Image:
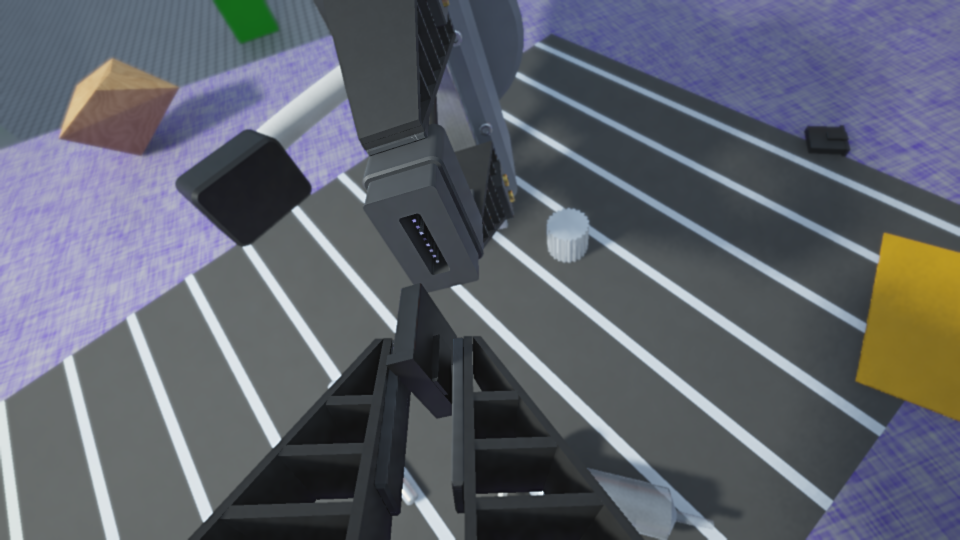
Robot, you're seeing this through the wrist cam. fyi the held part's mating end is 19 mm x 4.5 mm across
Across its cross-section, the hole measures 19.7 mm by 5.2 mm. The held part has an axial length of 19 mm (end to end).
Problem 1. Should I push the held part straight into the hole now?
Not yet. Tilt the held part's back end 2 degrees away from the camera, pivoting on its leading end. Roll it 2 degrees clockwise, as seen from its back end. Shift the held part 2 mm left and 2 mm toward the camera. Then guide it straight in.
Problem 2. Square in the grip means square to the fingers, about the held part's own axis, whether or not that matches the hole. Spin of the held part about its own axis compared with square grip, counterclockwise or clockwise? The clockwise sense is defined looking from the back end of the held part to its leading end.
counterclockwise
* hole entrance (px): x=426, y=246
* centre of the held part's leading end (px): x=430, y=313
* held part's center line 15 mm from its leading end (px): x=426, y=374
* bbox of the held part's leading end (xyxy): [400, 281, 457, 340]
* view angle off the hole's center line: 44 degrees
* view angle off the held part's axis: 50 degrees
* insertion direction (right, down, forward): [-0.03, -0.72, 0.69]
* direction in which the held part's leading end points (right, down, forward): [-0.03, -0.69, 0.72]
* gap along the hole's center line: 18 mm
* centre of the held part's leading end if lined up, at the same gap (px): x=421, y=305
